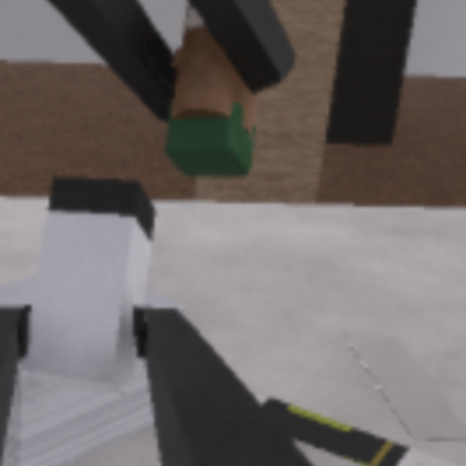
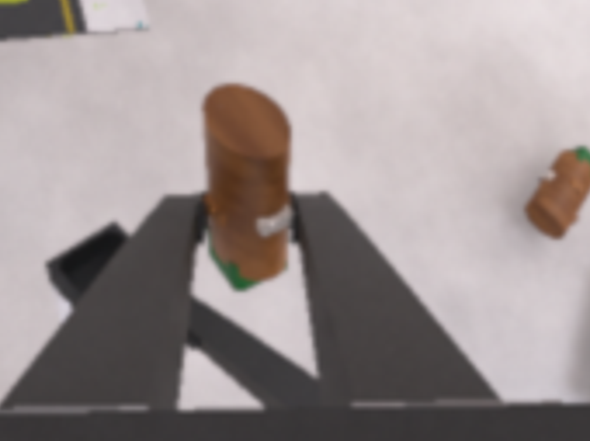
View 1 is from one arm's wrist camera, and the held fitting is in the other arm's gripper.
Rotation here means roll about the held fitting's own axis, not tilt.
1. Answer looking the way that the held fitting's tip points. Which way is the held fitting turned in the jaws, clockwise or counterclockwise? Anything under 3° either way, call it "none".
Counterclockwise

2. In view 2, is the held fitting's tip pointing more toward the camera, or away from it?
Away
